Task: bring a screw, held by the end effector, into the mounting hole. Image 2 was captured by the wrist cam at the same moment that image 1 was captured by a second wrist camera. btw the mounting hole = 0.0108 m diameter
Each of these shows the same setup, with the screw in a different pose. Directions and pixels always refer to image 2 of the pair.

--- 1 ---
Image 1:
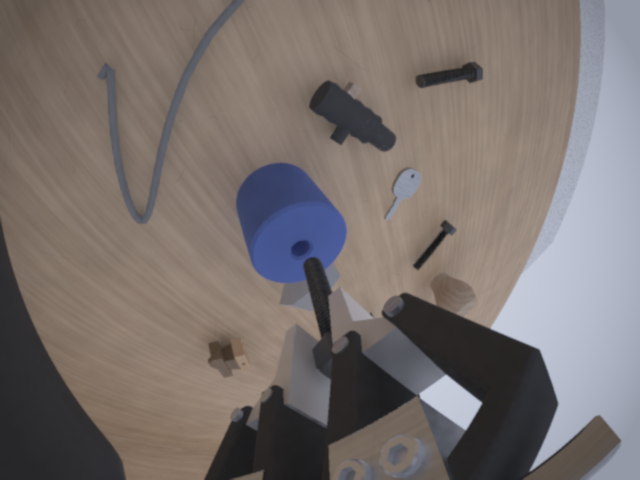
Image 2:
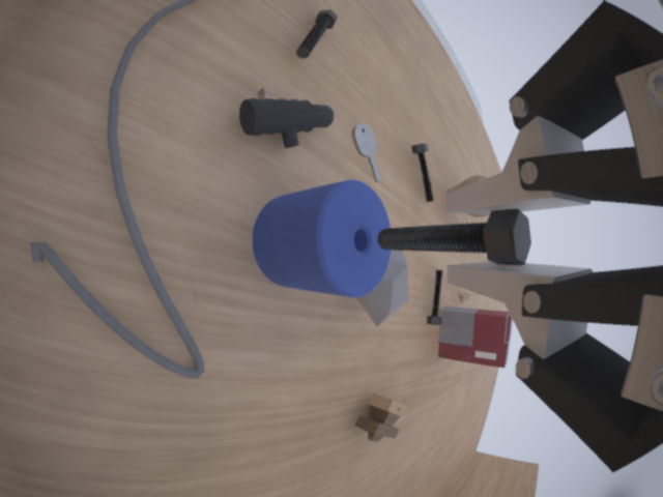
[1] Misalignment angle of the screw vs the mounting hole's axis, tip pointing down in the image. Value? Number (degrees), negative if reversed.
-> 0
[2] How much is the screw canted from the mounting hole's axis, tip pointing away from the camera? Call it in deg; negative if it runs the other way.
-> 18
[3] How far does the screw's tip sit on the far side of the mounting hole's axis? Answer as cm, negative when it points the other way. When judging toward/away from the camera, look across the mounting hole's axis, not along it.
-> 0.36
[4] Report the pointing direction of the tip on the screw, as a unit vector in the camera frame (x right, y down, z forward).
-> [-0.48, -0.02, 0.88]

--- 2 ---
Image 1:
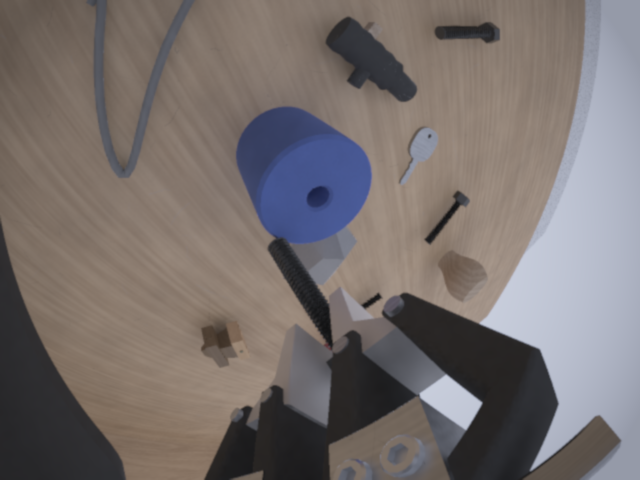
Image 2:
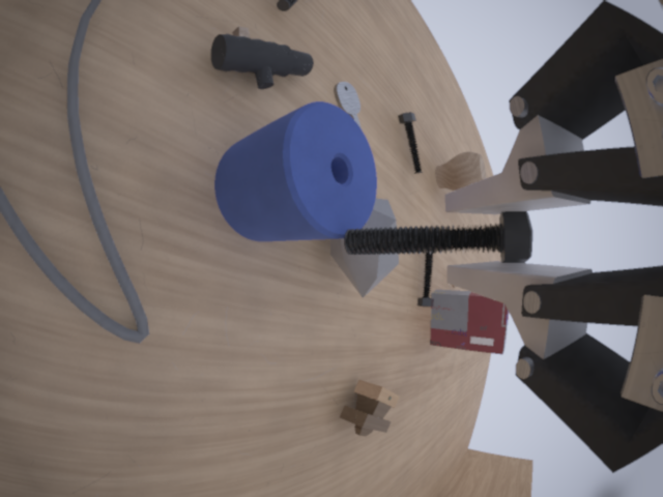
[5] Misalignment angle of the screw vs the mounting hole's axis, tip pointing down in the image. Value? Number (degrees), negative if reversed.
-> -2
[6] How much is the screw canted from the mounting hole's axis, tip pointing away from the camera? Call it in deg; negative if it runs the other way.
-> -12
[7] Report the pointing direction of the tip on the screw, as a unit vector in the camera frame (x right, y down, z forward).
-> [-0.88, 0.02, 0.48]

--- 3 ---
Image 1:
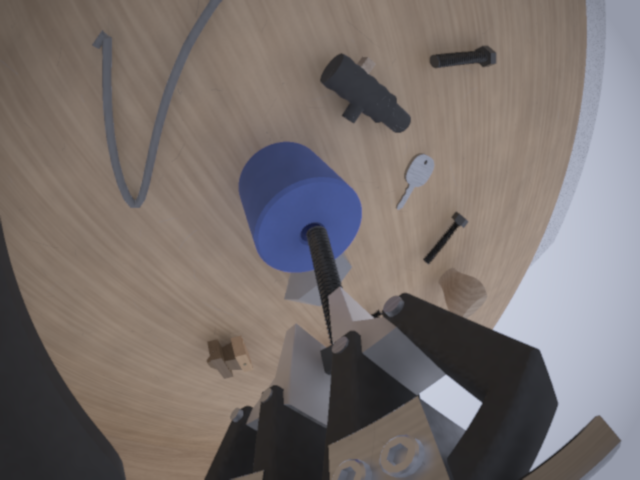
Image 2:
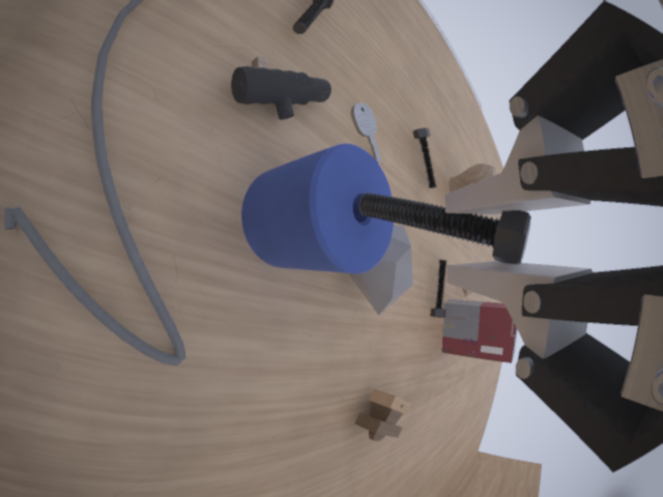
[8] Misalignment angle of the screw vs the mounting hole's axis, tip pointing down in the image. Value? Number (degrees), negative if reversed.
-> -15
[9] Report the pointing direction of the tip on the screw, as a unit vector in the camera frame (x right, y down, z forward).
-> [-0.71, -0.25, 0.66]

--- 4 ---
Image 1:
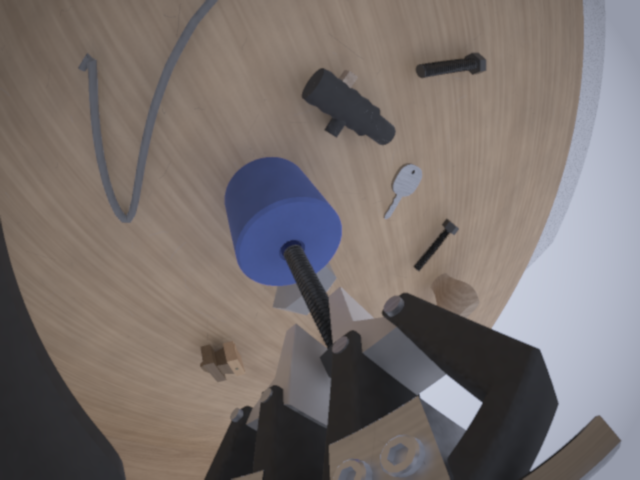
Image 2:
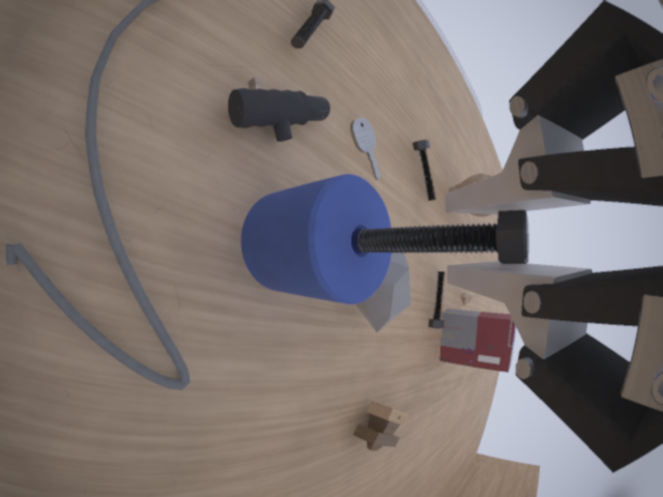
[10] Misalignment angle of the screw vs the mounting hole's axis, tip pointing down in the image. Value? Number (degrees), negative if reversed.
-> 0
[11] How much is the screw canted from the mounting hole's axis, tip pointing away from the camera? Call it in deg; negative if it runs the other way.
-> 0
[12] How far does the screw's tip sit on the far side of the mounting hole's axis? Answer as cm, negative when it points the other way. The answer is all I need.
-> 0.00
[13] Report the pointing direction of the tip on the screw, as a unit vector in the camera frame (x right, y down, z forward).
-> [-0.72, 0.00, 0.69]

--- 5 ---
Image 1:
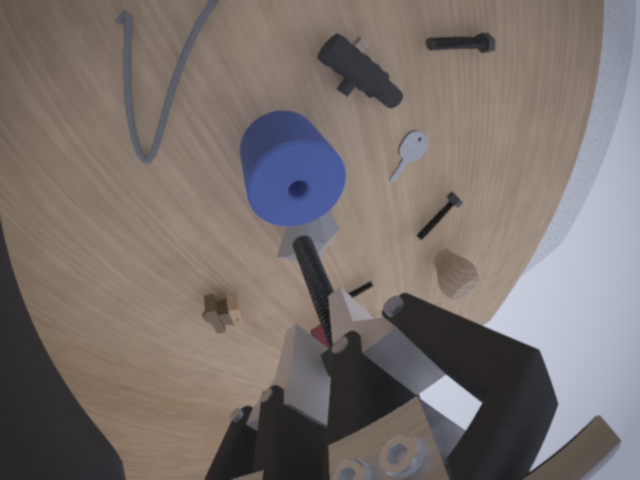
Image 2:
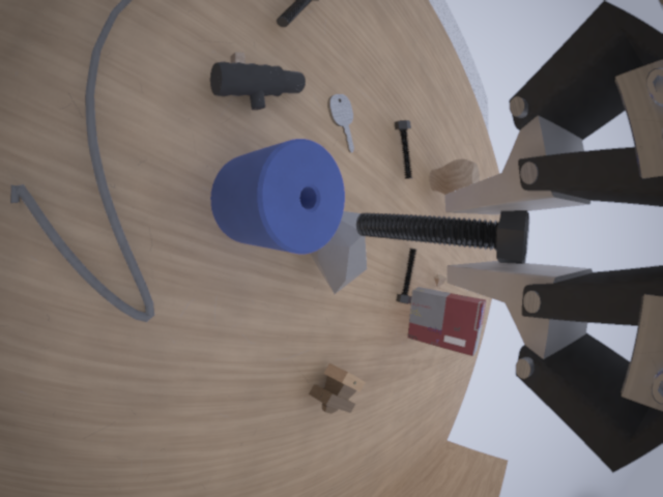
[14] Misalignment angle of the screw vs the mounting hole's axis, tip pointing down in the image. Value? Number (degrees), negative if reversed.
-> 0
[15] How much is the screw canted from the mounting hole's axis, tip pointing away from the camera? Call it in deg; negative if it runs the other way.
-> 0
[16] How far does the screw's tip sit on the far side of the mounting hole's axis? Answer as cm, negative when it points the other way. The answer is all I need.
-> 0.35
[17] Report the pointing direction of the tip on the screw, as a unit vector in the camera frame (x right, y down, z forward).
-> [-0.74, -0.11, 0.67]

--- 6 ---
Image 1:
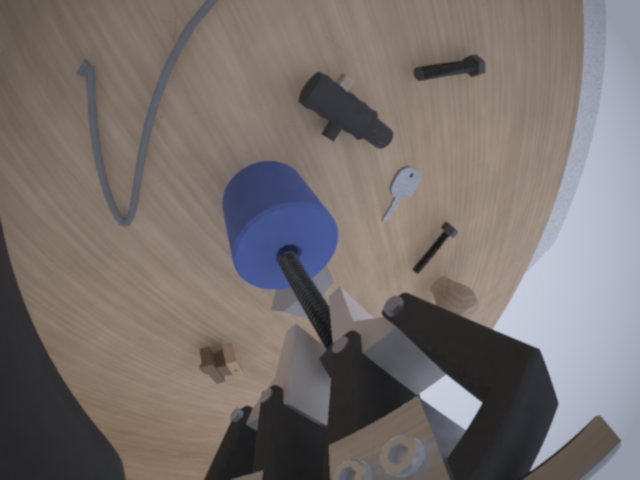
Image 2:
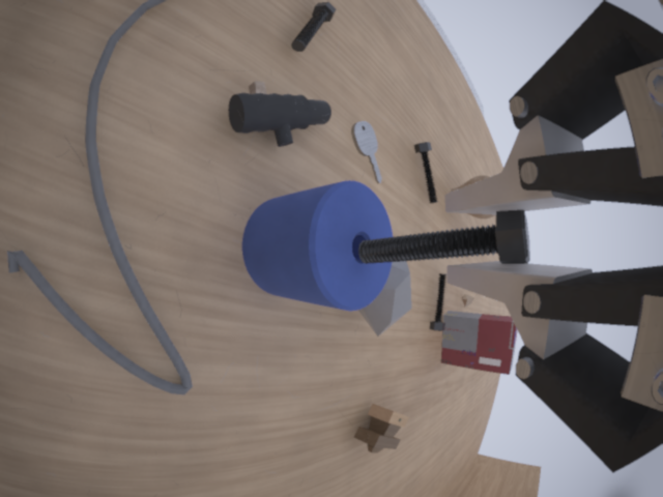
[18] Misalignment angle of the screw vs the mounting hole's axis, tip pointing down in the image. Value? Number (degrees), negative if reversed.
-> 5
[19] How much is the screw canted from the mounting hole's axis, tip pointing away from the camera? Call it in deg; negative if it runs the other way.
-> 0
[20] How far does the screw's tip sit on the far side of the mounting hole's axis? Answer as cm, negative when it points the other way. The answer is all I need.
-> 0.03
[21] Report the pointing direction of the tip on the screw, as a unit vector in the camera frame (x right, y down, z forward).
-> [-0.71, 0.08, 0.70]
